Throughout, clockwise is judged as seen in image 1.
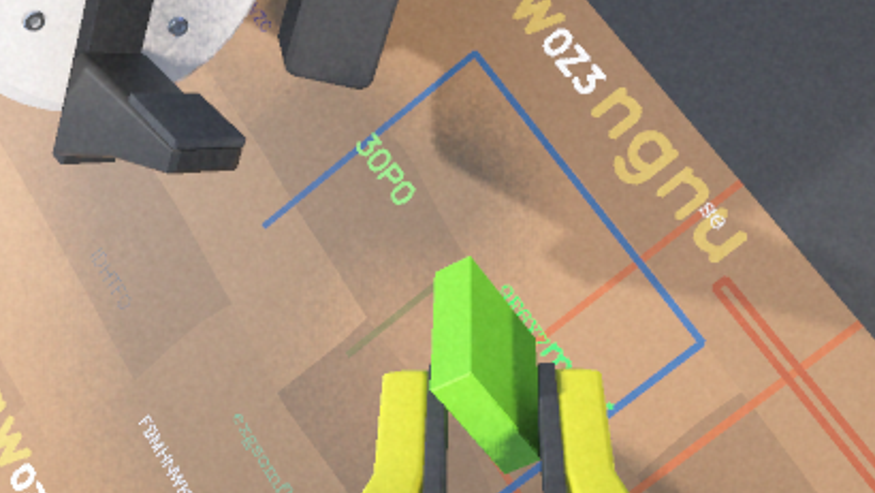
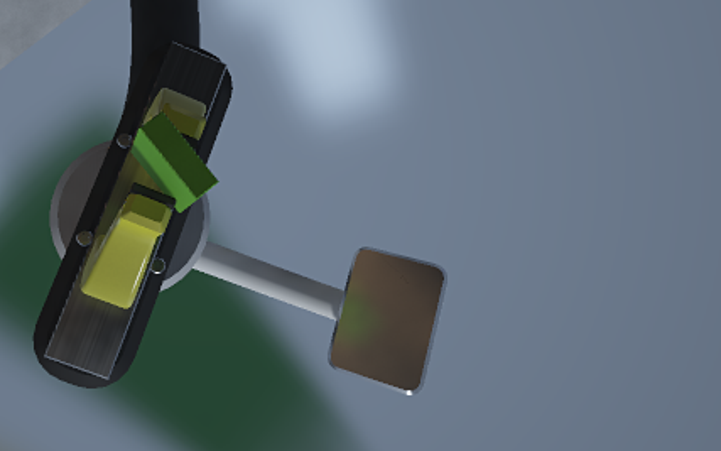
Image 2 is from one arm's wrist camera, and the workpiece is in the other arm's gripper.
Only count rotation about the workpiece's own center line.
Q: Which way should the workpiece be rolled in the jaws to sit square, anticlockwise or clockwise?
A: clockwise
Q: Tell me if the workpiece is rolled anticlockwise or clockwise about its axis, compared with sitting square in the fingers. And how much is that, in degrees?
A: 30.4° anticlockwise
